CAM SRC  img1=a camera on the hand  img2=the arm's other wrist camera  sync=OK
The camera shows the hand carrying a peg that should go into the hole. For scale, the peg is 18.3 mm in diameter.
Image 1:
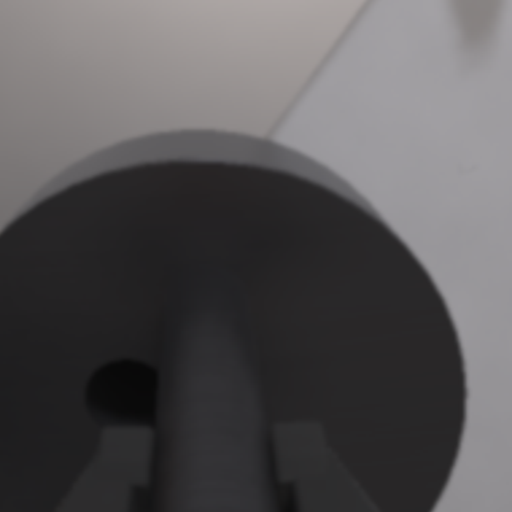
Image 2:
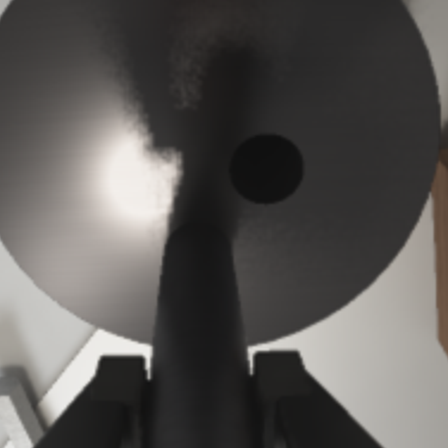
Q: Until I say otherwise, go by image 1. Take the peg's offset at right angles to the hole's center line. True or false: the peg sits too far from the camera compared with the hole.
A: False

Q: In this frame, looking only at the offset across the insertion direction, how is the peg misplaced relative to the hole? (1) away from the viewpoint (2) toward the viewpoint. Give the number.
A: 2

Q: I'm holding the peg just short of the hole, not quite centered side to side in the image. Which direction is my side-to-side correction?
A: Leftward.

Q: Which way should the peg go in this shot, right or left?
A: It should go left.

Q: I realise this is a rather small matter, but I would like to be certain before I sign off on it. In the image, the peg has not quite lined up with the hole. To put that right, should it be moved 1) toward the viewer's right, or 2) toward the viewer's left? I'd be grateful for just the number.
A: 2

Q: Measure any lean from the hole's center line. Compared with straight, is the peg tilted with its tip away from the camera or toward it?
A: It's tilted with its tip toward the camera.
